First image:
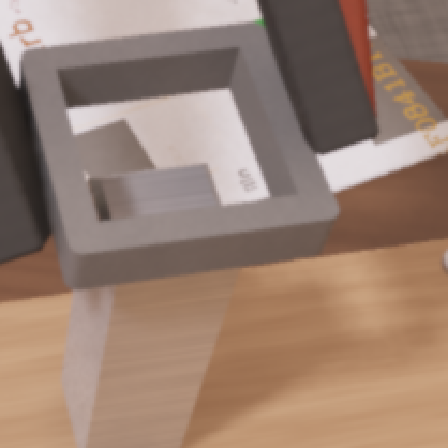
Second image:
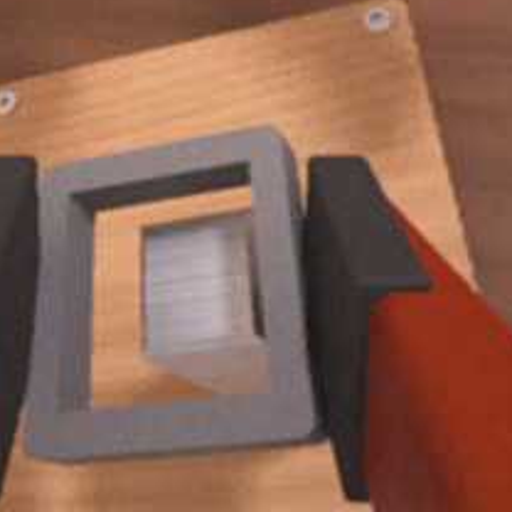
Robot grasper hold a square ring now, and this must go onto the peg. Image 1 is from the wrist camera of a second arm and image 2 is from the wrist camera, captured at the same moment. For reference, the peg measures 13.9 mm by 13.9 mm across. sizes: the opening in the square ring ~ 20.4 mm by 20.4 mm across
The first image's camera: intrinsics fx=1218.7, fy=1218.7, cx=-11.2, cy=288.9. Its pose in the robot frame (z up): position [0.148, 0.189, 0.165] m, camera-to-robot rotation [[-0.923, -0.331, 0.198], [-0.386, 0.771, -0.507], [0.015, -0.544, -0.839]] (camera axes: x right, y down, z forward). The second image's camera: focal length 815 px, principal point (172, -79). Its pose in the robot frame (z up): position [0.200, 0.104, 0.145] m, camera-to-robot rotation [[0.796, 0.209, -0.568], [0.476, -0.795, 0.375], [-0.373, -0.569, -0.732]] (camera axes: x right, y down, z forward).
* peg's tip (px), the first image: (165, 213)
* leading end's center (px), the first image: (164, 170)
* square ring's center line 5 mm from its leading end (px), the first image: (170, 140)
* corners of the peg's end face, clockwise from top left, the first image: (100, 178), (202, 164), (232, 250), (125, 265)
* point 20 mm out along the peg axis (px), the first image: (193, 89)
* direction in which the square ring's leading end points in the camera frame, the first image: [-0.01, 0.54, 0.84]
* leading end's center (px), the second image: (182, 297)
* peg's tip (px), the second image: (195, 278)
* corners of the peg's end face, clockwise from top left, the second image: (145, 230), (243, 214), (253, 331), (146, 345)
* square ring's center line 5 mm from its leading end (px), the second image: (164, 285)
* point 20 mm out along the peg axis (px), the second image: (117, 223)
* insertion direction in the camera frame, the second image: [0.37, 0.57, 0.73]
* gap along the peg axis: 4.0 mm
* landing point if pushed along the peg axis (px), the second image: (196, 306)
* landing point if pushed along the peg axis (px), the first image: (159, 193)

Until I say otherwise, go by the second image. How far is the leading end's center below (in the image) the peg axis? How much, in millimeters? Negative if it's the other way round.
2.8

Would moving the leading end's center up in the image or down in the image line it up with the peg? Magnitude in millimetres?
up, 2.8 mm

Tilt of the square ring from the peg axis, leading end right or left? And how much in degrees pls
left, 0.1 degrees

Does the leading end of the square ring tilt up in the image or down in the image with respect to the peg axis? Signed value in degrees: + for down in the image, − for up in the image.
0.1

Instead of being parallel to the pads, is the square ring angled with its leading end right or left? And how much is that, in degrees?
right, 21.8 degrees
